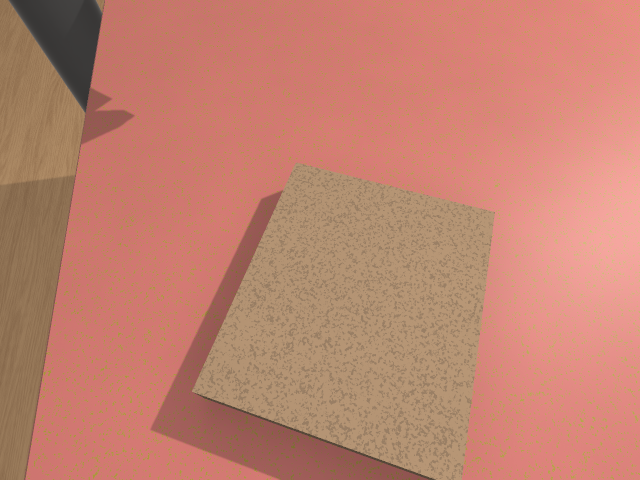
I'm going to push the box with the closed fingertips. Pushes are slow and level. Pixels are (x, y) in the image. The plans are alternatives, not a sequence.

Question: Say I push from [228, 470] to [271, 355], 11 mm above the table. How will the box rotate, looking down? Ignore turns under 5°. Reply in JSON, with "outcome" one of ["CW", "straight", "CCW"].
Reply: {"outcome": "CW"}

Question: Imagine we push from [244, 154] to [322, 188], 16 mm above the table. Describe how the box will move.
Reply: It slides, and turns clockwise by about 10° (seen from above).

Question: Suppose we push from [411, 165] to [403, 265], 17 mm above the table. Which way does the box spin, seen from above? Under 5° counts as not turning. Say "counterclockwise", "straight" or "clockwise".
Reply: clockwise

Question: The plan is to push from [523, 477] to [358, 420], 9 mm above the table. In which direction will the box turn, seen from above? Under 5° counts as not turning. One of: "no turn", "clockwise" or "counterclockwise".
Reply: clockwise

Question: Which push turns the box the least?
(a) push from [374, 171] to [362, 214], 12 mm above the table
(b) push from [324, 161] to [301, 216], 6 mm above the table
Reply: (a)
